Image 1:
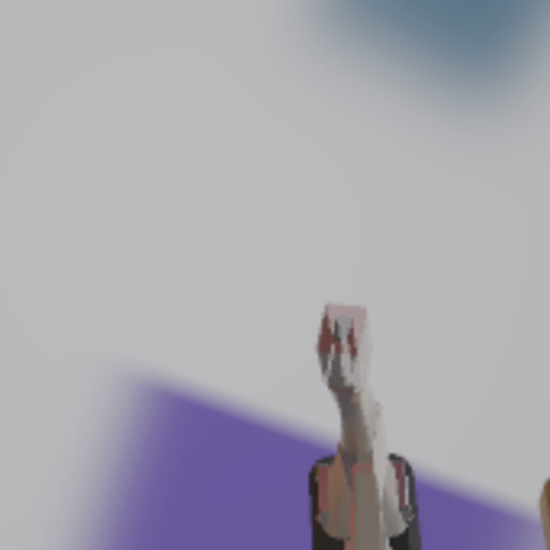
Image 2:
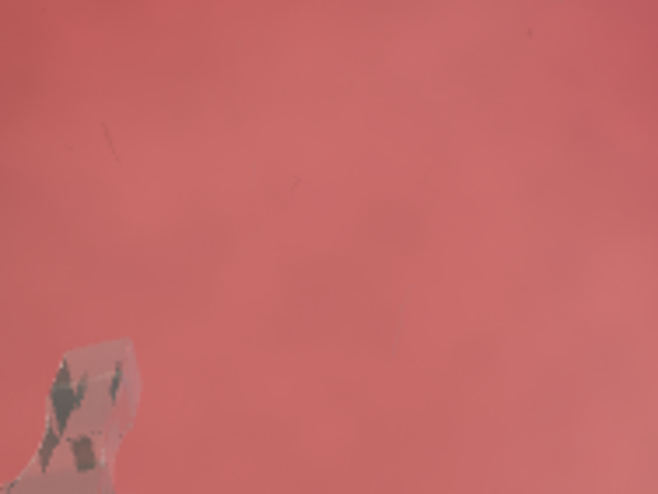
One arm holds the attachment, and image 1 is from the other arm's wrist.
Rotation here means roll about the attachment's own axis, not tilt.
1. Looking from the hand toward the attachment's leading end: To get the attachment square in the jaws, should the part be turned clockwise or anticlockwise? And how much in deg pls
clockwise, 13 deg
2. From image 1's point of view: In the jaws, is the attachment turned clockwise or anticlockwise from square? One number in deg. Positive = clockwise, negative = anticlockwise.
+13
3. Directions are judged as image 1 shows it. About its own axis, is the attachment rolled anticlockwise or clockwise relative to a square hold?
clockwise
